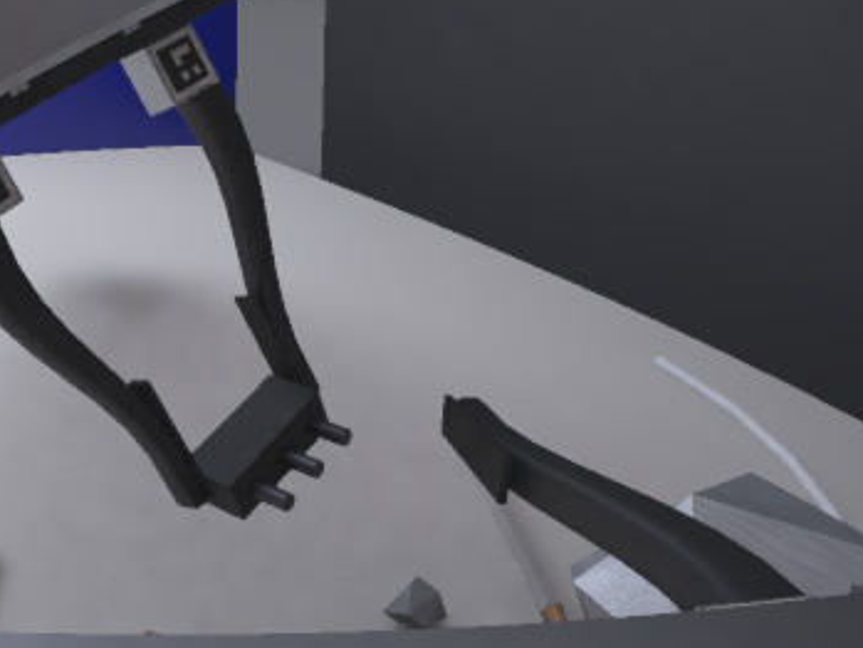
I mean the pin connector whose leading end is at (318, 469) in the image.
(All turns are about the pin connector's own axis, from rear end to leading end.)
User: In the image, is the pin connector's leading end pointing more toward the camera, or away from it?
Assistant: toward

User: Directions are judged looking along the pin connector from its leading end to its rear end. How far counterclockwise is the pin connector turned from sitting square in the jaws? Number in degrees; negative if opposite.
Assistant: +5

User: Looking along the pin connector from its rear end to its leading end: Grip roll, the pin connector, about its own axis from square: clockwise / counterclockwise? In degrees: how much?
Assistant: clockwise, 5°

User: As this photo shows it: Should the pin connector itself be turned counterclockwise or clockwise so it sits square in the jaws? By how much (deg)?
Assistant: clockwise, 5°

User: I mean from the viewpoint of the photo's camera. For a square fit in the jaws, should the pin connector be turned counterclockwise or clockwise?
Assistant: clockwise
